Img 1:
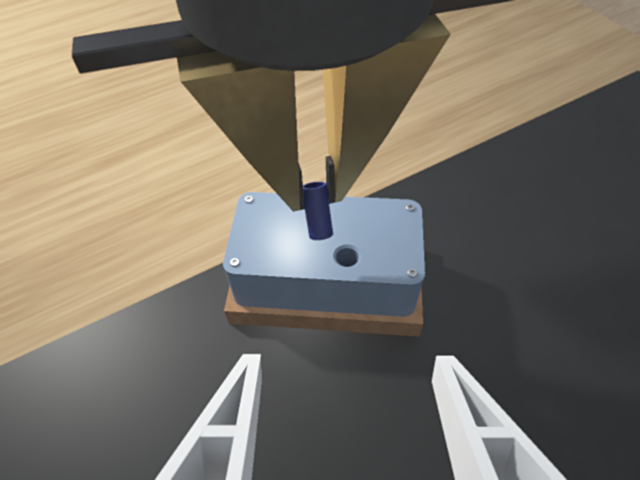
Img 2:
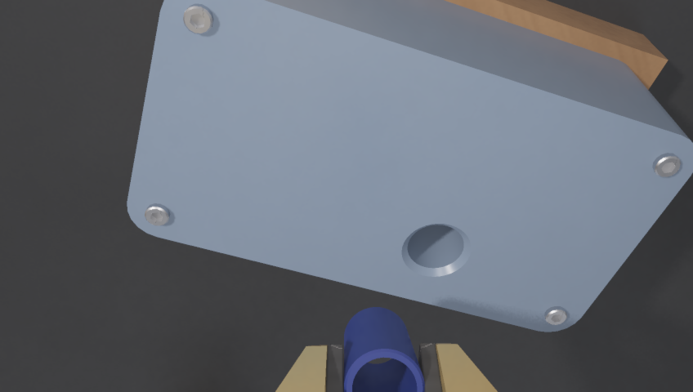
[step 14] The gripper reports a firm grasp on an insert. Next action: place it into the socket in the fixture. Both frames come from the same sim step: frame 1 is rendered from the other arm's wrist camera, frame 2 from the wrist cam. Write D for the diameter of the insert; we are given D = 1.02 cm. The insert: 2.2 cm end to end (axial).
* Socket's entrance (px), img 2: (436, 251)
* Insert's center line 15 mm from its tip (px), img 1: (316, 201)
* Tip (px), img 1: (321, 235)
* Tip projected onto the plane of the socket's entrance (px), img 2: (371, 254)
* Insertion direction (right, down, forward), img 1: [0.02, 0.60, 0.80]
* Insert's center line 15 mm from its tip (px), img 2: (381, 370)

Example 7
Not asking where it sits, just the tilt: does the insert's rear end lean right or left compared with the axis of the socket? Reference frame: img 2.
Right

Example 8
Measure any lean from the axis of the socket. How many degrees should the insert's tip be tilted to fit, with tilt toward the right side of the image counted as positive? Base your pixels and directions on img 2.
4°
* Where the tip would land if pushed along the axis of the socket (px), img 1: (322, 262)
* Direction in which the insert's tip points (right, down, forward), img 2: [0.00, -0.07, 1.00]
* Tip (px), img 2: (376, 338)

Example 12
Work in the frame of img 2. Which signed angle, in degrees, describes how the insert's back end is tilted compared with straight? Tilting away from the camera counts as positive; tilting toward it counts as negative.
-31°

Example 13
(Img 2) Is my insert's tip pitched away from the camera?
Yes.
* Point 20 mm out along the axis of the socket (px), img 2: (450, 332)
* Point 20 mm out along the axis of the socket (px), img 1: (348, 228)
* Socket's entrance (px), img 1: (347, 255)
